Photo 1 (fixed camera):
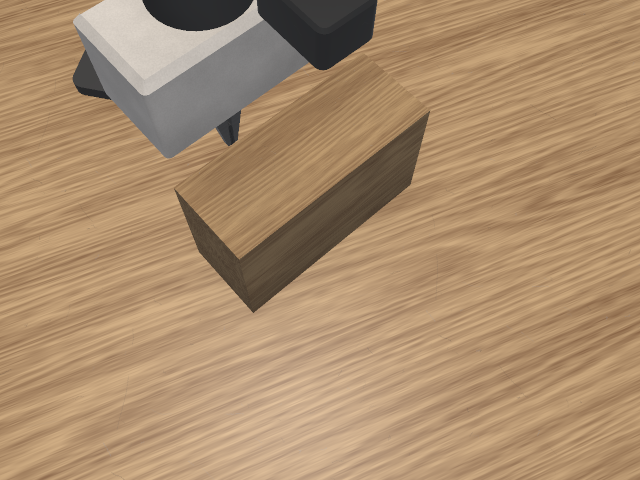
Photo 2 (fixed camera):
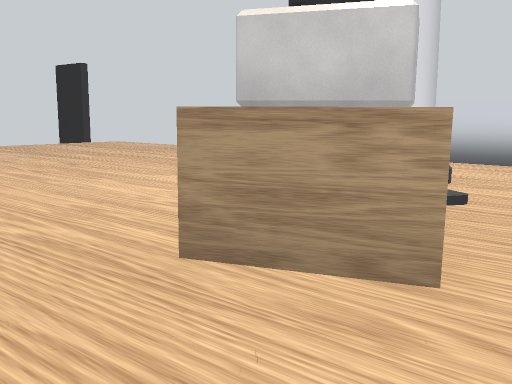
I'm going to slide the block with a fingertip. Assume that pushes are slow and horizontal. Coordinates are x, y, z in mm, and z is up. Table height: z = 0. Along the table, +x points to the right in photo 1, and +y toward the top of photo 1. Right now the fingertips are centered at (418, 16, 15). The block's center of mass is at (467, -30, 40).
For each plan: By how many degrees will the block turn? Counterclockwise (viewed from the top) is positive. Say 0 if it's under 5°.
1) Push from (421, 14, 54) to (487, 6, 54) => -12
